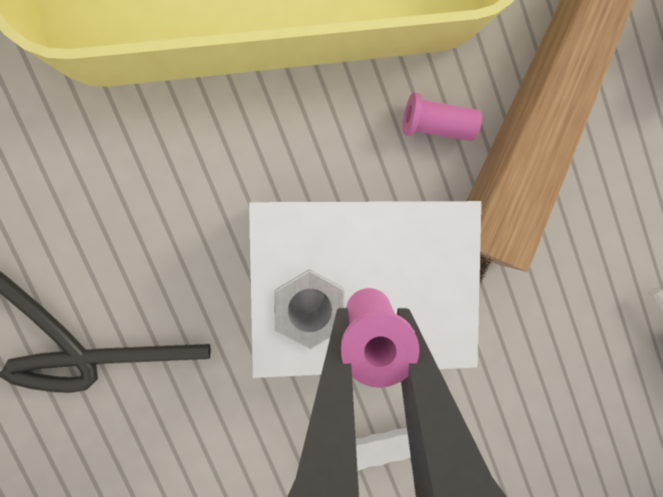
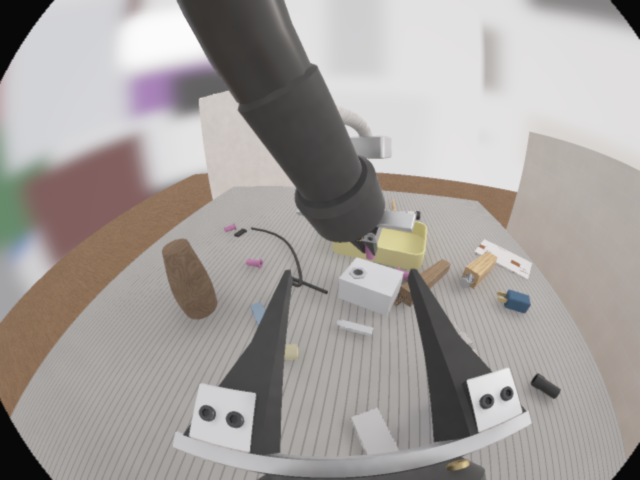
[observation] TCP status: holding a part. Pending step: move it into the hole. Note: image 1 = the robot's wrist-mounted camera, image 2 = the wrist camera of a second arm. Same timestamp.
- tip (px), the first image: (368, 309)
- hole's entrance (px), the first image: (310, 310)
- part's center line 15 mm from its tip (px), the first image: (375, 334)
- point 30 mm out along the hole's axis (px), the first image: (320, 341)
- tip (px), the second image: (370, 257)
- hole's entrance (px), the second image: (358, 272)
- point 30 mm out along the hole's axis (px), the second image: (359, 251)
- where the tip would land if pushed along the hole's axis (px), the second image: (368, 272)
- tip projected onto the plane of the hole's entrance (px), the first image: (352, 291)
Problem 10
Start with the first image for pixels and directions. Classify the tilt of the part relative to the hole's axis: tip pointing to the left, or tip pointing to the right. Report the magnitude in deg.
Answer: 6° right
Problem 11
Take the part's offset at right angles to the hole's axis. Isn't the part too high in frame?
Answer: Yes
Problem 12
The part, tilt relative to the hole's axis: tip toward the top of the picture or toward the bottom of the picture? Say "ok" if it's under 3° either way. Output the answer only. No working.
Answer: up
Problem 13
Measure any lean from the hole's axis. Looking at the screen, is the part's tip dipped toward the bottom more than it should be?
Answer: No
